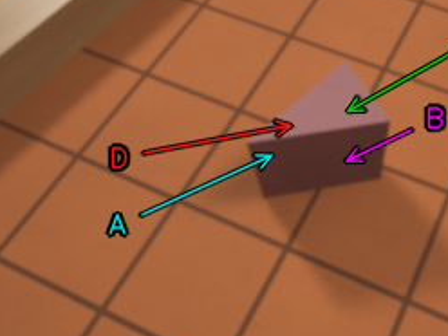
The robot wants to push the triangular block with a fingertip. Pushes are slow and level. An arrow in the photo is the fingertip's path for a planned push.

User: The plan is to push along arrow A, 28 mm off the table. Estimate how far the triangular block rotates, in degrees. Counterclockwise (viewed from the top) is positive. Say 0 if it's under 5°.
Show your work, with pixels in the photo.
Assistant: The push goes from (141, 214) to (271, 155).
In the photo, it goes mostly right.
The center of mass is at (329, 139). Projected to the push's height, it's at (329, 129).
The push's line passes through the center of mass.
Pushing right, through the center of mass, slides it with almost no turn.
Answer: 0
